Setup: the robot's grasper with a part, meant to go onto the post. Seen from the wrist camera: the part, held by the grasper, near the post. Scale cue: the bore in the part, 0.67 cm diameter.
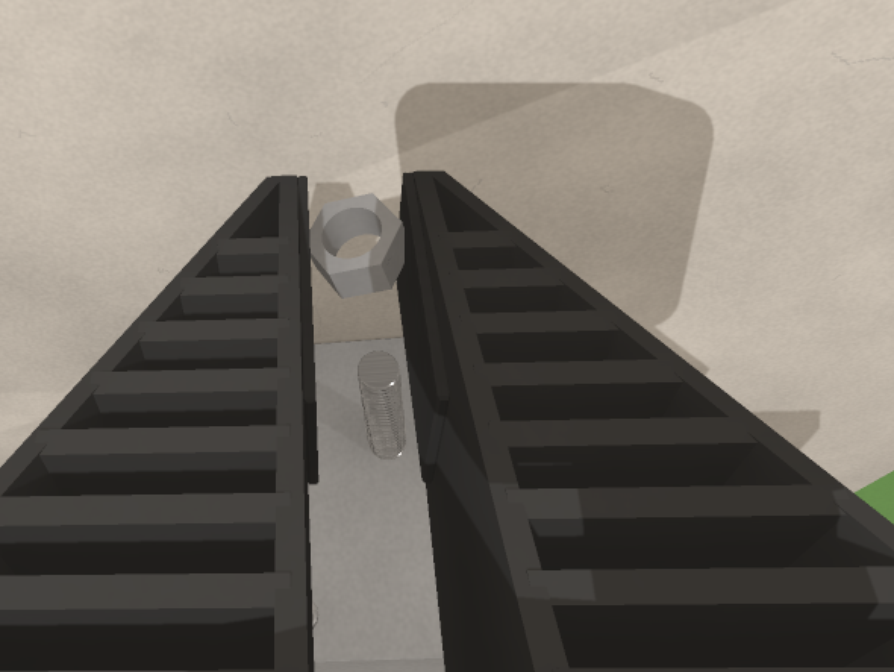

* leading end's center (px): [363, 258]
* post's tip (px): [378, 369]
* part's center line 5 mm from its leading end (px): [351, 233]
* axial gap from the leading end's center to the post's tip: 0.0283 m
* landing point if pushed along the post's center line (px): [379, 382]
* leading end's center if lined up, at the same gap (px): [362, 244]
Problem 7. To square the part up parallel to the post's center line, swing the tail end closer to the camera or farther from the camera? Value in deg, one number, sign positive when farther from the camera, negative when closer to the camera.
0
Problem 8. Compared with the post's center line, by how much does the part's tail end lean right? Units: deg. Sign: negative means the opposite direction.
-11
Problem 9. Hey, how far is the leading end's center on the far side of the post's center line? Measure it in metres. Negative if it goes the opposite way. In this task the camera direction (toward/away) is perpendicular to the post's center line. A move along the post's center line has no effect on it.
-0.0020
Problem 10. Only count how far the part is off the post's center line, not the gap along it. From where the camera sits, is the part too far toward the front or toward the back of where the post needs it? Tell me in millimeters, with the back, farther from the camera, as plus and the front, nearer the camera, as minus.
-2.0 mm
